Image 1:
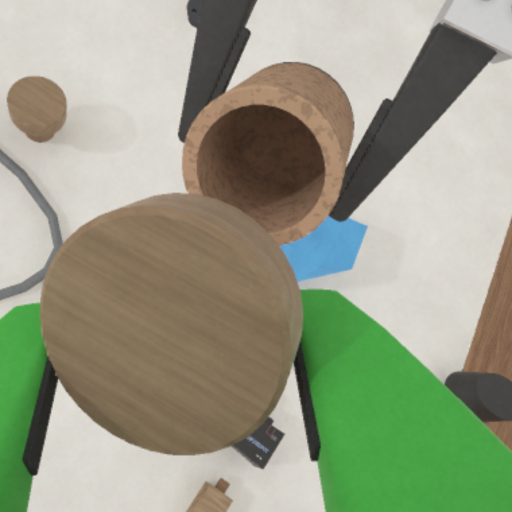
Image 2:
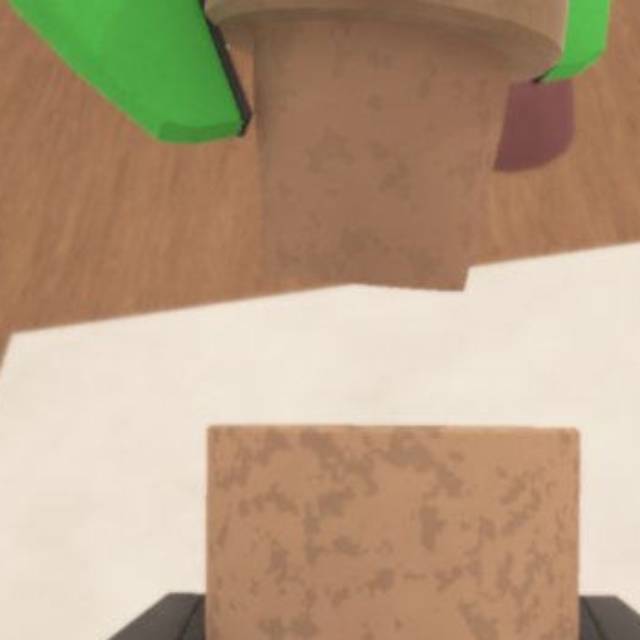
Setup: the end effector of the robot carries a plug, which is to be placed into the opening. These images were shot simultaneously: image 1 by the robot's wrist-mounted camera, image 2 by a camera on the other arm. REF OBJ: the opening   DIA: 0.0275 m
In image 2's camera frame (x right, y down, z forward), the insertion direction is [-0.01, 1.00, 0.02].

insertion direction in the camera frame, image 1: [0.27, -0.47, 0.84]
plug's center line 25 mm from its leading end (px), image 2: [385, 40]
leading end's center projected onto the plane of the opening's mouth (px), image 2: [364, 425]
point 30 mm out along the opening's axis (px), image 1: [221, 226]
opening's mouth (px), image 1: [258, 172]
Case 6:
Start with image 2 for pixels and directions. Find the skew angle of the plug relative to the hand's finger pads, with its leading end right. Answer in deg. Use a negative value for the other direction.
-17
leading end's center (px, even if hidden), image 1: [226, 268]
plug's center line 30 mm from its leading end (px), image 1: [174, 322]
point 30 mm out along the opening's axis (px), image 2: [397, 104]
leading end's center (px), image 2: [365, 282]
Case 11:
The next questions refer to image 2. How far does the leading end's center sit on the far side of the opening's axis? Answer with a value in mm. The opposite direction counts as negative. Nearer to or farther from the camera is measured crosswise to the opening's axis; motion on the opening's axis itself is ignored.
15.3
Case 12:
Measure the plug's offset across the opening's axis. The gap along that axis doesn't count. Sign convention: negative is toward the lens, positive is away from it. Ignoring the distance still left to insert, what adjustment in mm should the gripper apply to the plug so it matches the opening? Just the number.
-15.3
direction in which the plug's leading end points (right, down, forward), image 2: [-0.09, 0.98, 0.18]
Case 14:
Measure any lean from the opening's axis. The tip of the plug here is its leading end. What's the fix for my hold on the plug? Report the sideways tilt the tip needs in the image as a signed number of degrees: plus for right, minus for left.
4°
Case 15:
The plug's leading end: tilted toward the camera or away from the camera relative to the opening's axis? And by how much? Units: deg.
away, 10°
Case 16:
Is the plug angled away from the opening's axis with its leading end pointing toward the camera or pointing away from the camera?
away
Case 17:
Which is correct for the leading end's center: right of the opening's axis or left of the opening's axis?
left
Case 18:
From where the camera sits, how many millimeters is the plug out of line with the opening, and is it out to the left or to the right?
3.0 mm, to the left
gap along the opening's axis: 15.6 mm
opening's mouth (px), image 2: [394, 426]
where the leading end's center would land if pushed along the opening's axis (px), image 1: [243, 237]
